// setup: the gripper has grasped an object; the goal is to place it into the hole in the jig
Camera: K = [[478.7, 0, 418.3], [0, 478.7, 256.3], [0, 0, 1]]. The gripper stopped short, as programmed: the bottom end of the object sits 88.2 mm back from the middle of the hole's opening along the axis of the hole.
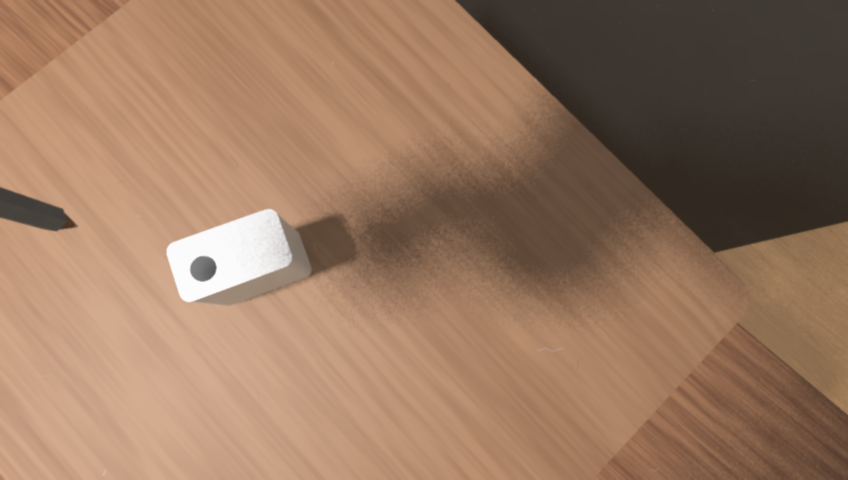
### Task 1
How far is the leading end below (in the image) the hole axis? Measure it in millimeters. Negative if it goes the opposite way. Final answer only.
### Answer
-2

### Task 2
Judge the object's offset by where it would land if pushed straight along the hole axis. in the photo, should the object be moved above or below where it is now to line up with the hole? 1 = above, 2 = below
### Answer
2

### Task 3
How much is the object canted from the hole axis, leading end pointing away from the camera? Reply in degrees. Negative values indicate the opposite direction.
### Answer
0

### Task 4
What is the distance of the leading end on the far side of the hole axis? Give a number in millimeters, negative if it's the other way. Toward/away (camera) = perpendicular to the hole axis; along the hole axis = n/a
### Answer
6

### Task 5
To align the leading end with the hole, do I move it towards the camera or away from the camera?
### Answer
towards

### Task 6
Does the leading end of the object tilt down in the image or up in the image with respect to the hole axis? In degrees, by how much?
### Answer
0 degrees

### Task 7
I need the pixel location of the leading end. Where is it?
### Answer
[76, 226]

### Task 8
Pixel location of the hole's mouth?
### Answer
[203, 268]

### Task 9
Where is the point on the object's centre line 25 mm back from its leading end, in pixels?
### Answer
[15, 207]

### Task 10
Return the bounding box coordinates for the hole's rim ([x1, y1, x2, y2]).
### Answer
[189, 255, 216, 281]

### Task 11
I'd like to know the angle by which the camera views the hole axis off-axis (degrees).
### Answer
23 degrees

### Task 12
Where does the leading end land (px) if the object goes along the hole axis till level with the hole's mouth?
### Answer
[193, 262]
